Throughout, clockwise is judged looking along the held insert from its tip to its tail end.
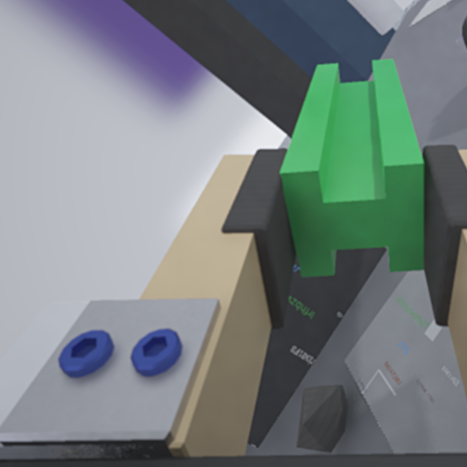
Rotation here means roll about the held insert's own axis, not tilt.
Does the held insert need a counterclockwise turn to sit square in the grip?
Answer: Yes
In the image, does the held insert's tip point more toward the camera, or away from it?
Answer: Away
